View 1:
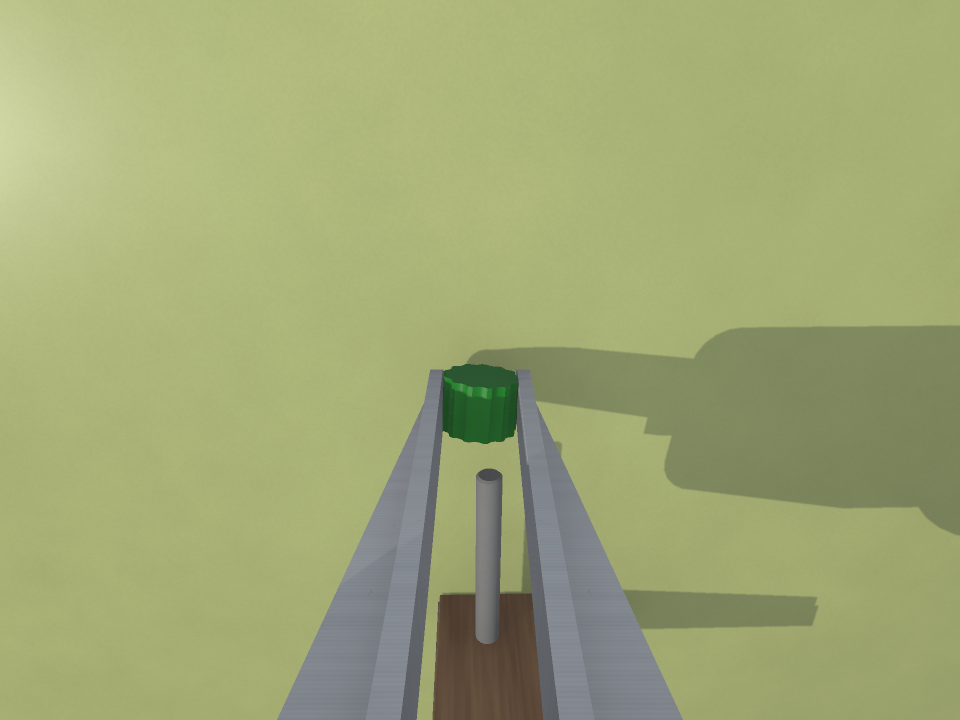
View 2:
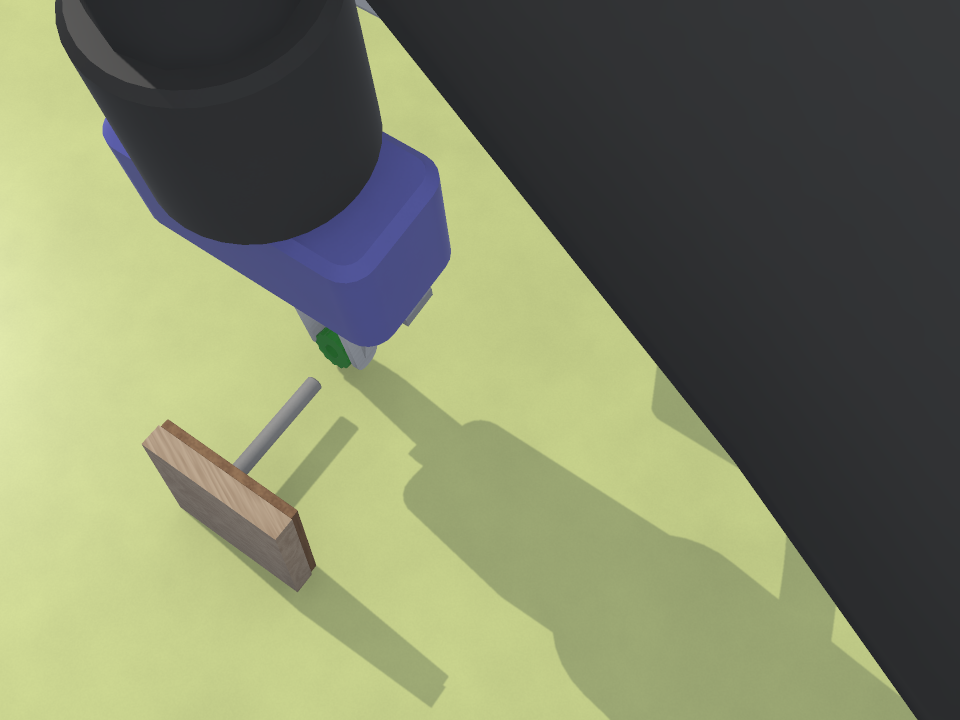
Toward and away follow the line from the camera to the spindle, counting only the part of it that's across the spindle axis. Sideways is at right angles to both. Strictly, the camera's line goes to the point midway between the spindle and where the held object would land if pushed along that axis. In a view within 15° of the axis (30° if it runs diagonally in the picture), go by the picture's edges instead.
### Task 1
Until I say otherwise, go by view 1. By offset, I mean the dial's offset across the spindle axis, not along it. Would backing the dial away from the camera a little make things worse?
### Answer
No
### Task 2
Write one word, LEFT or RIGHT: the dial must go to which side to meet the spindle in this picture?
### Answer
RIGHT
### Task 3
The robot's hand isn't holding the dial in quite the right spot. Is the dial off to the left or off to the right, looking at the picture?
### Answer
It's off to the left.
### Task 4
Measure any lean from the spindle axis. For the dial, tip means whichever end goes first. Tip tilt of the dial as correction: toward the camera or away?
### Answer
As correction, the tip should be tilted 7° away from the camera.
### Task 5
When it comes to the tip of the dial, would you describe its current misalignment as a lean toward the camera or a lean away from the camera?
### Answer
Toward
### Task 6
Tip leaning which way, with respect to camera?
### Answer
Toward the camera.
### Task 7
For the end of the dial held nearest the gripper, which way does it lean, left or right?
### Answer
right
